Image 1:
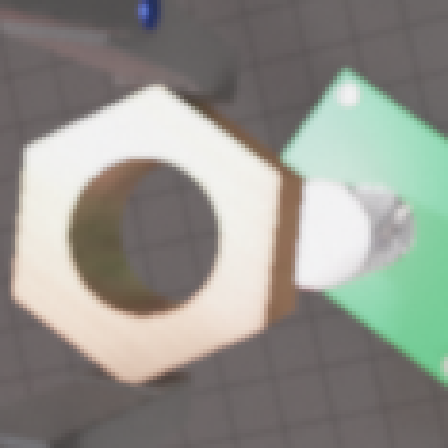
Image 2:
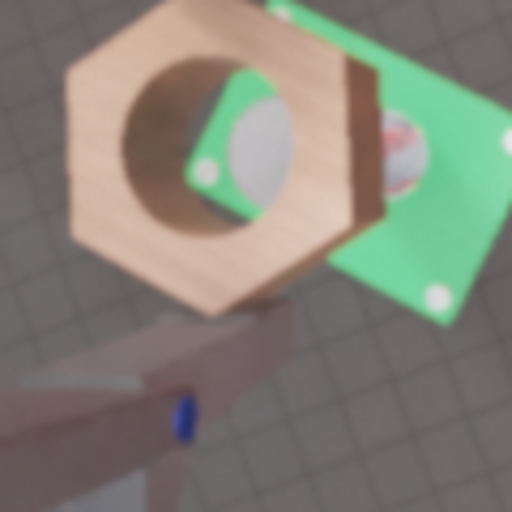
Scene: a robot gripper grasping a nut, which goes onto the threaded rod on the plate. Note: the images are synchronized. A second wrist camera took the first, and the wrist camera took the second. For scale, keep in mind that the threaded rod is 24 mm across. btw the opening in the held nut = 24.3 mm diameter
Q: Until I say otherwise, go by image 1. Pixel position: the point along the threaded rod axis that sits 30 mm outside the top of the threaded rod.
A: [282, 238]

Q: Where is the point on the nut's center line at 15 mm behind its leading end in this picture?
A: [156, 235]

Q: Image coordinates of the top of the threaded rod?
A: [317, 234]

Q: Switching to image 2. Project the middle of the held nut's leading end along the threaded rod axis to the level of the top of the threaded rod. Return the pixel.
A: [343, 151]

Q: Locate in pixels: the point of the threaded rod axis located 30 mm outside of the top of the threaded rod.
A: [222, 152]

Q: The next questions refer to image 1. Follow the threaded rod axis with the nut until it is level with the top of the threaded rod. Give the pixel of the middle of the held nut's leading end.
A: [261, 227]

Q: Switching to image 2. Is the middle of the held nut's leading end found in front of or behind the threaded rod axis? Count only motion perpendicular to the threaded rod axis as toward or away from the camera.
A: In front

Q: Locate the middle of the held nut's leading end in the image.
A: [260, 150]

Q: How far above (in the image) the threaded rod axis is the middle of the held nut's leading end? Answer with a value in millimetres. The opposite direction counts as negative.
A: 0.5

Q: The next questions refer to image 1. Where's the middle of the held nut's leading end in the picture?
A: [189, 231]

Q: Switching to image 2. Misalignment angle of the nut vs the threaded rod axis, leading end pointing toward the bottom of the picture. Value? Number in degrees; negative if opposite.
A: 1

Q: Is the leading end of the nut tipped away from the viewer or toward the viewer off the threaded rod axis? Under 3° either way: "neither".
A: neither

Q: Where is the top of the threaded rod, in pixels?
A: [282, 153]

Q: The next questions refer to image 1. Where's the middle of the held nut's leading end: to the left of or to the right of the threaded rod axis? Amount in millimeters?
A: 12.0 mm left

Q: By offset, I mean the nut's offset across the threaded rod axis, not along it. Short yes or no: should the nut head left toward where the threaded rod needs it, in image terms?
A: No
